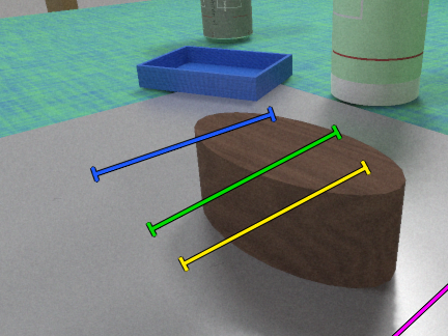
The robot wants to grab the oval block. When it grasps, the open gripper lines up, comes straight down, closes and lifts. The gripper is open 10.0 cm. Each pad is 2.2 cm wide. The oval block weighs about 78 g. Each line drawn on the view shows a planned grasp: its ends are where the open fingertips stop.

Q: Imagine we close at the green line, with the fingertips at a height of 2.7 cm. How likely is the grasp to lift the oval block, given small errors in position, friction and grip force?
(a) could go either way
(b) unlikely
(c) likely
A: c
